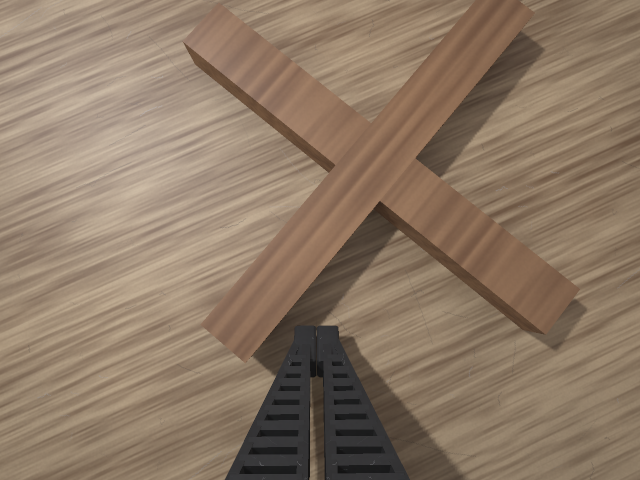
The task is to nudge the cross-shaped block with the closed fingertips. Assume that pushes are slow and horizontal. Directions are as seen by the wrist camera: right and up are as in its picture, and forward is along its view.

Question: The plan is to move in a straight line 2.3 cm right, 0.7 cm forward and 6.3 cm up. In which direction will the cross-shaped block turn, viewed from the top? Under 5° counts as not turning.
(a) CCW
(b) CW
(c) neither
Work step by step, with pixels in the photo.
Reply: The push goes from (316, 333) to (382, 152).
In the photo, it goes mostly up.
The center of mass is at (372, 167).
The push's line passes through the center of mass.
Pushing up, through the center of mass, slides it with almost no turn.
Answer: c

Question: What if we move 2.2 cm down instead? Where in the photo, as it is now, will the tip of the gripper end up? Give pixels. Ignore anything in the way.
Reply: (316, 399)
